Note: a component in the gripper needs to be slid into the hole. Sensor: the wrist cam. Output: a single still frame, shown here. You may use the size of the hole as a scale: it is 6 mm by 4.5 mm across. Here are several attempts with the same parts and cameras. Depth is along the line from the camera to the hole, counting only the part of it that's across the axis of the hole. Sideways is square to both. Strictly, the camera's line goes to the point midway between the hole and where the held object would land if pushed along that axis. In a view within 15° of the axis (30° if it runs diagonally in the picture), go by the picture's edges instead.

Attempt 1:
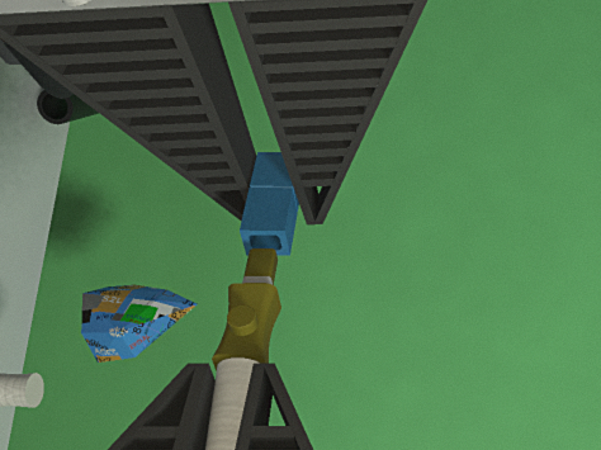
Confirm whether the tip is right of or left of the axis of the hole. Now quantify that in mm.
Right, 0.2 mm
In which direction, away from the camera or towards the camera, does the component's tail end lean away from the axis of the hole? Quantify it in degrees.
0°
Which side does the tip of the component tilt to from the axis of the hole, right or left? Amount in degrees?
0°

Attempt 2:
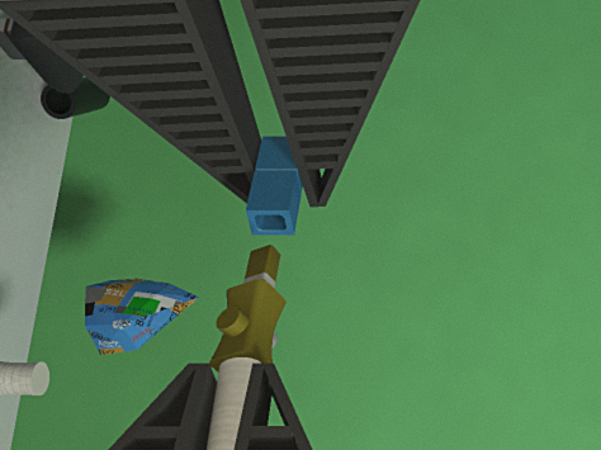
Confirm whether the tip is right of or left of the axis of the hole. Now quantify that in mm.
Right, 0.3 mm
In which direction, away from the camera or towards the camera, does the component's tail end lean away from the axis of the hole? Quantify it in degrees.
Away, 1°
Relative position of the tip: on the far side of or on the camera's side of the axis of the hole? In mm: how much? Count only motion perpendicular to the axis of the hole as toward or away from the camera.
Camera's side, 2.3 mm
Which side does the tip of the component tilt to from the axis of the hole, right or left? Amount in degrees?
0°

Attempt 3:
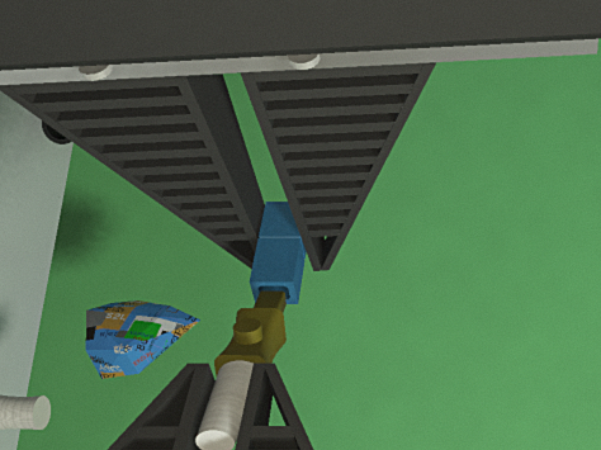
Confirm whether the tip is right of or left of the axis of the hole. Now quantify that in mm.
0.0 mm
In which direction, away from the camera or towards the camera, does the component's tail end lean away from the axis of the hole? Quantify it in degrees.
Towards, 19°
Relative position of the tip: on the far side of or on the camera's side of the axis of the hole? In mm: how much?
Camera's side, 0.2 mm
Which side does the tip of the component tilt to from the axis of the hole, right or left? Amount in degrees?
Right, 6°

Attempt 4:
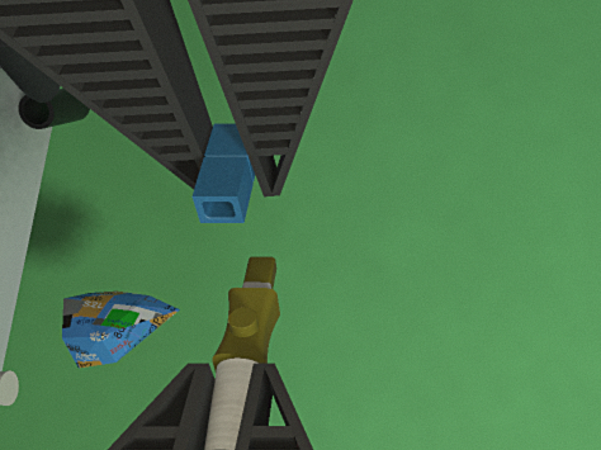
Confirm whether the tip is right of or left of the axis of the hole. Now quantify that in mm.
Right, 10.7 mm
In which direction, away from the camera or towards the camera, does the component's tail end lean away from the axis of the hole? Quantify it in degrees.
Towards, 3°
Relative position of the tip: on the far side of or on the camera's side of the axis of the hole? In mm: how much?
Far side, 2.8 mm

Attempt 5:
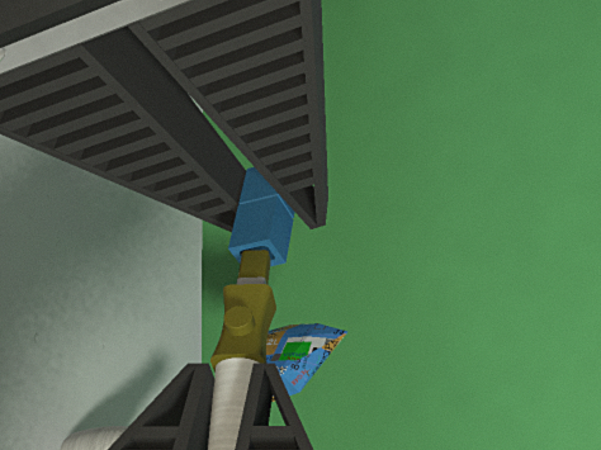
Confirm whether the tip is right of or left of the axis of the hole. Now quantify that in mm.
Left, 0.1 mm
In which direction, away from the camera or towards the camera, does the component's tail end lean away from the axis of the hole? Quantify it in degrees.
Towards, 2°
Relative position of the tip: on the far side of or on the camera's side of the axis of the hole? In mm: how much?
Camera's side, 0.1 mm
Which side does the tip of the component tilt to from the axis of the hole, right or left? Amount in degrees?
Left, 2°

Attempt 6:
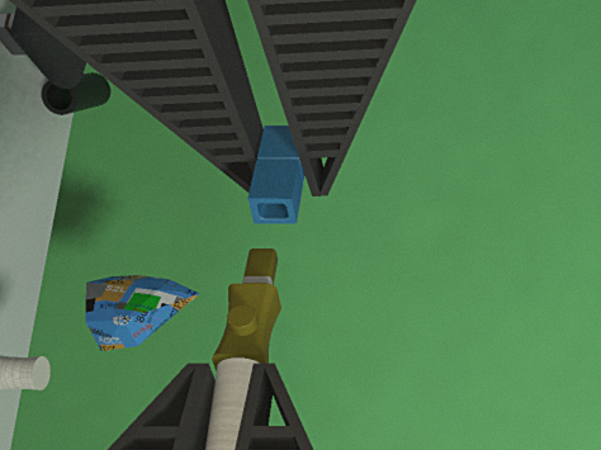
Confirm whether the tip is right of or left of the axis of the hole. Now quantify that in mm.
0.0 mm
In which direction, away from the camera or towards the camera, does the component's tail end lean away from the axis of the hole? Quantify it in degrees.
0°
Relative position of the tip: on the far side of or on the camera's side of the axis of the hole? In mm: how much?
0.0 mm
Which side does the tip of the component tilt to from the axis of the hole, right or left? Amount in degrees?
0°

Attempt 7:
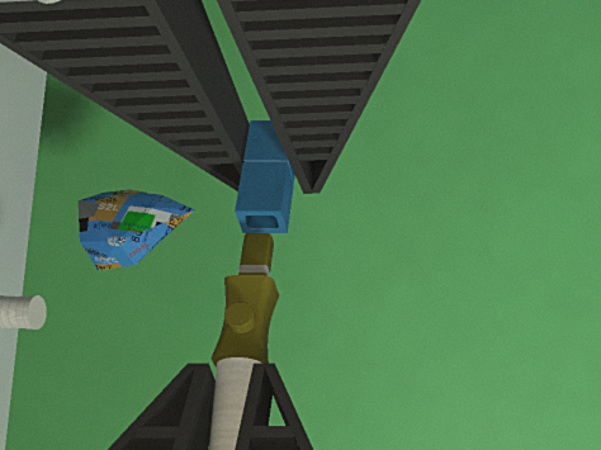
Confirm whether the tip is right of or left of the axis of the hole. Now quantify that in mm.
0.0 mm
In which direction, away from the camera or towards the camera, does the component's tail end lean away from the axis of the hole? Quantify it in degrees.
0°
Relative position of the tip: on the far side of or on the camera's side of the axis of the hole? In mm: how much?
0.0 mm
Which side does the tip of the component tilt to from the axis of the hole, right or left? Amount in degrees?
0°

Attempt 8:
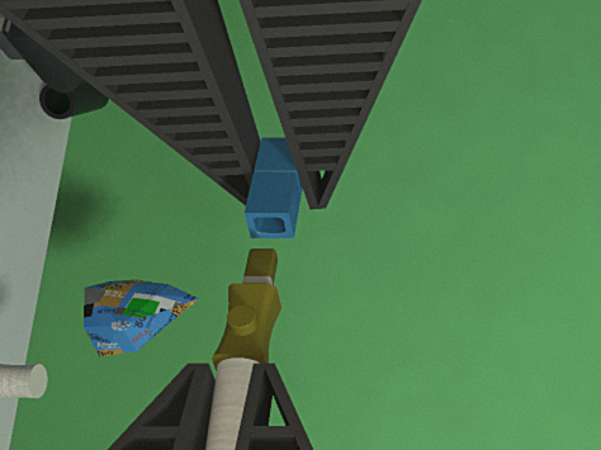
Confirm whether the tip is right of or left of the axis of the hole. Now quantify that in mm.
0.0 mm
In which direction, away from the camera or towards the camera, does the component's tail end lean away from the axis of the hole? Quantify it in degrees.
0°
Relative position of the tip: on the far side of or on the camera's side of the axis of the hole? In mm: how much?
Far side, 0.1 mm
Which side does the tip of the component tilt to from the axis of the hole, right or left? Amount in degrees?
0°
